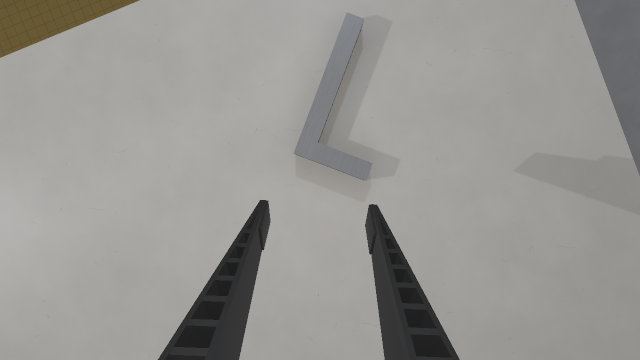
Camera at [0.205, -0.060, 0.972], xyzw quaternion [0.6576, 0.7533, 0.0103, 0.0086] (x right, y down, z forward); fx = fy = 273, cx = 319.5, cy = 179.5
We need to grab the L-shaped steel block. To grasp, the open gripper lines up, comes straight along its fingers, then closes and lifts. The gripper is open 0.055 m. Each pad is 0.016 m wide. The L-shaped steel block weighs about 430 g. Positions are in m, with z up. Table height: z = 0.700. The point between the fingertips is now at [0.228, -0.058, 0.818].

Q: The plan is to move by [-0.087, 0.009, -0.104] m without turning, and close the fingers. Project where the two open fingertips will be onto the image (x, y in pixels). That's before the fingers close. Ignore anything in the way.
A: [311, 105] and [369, 108]

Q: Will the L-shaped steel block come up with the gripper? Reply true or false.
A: false
